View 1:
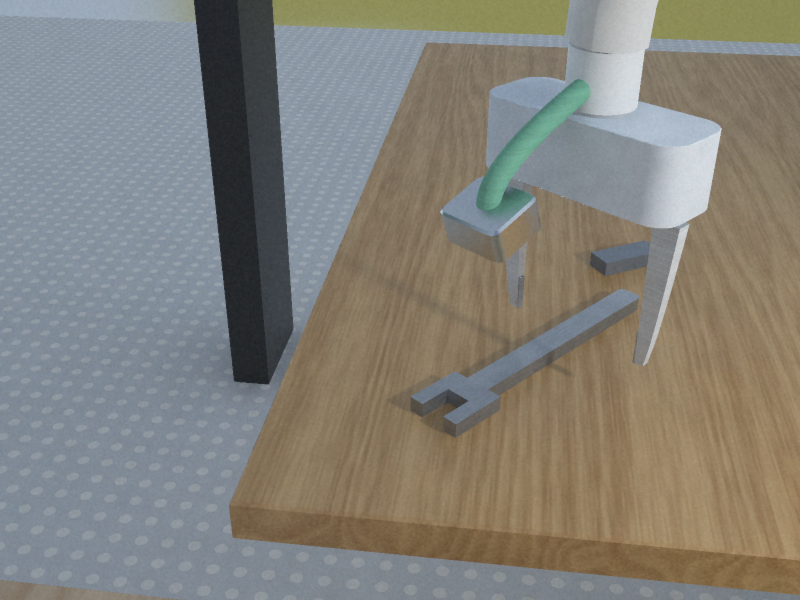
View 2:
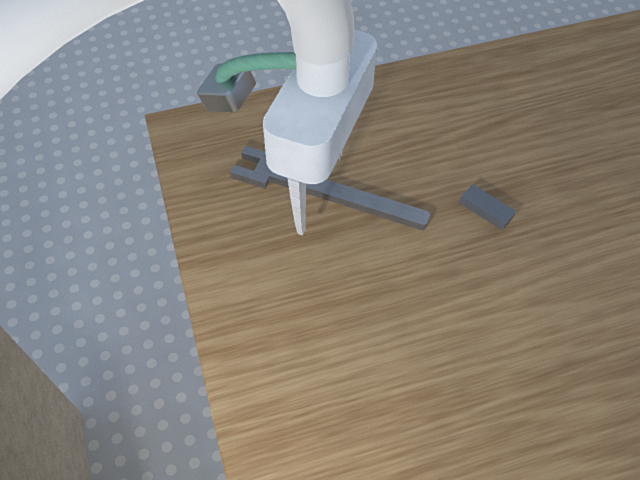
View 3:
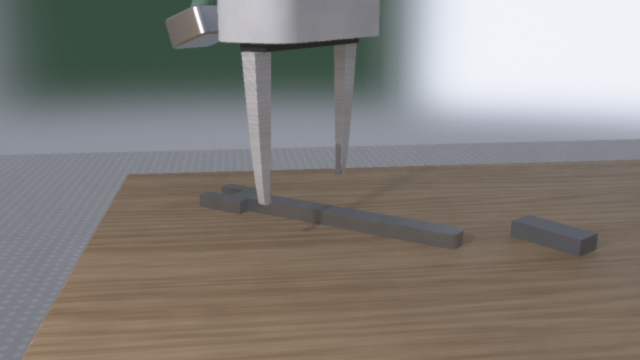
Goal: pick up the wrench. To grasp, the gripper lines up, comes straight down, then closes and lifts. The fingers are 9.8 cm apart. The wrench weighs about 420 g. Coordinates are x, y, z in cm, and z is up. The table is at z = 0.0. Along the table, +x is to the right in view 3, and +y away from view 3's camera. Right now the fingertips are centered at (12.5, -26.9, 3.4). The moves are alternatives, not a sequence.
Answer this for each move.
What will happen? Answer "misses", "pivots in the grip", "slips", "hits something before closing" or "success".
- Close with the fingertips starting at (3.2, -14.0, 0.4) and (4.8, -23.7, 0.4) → slips
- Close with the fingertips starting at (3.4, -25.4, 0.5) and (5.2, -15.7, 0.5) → pivots in the grip
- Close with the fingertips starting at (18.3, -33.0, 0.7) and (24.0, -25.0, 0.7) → pivots in the grip
